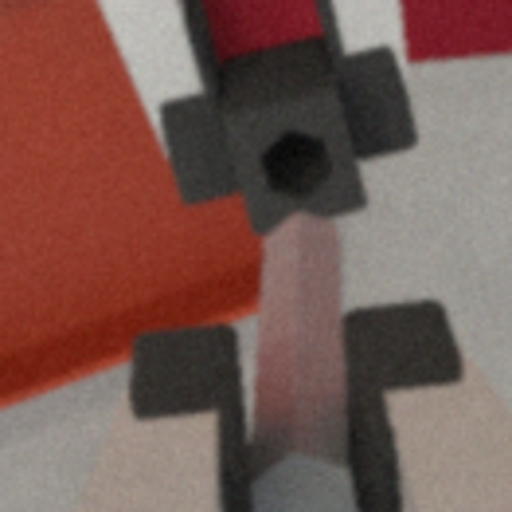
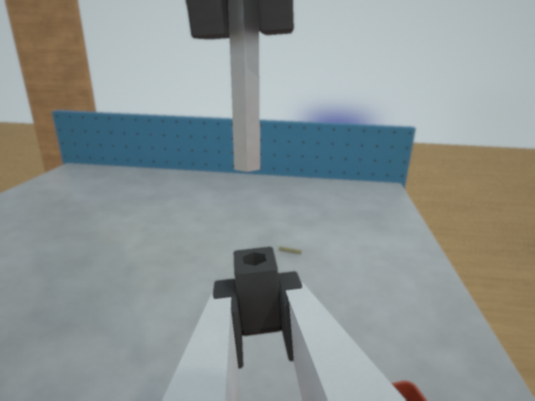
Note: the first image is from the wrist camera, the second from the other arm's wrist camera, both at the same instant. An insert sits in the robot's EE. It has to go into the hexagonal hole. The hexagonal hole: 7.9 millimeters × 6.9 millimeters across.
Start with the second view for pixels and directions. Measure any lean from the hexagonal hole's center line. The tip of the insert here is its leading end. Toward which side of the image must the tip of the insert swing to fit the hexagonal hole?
Right

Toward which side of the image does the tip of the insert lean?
Left

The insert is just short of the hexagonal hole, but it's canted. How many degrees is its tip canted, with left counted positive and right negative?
+4°

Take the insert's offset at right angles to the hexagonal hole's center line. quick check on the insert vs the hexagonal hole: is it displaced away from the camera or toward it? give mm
toward the camera, 2 mm
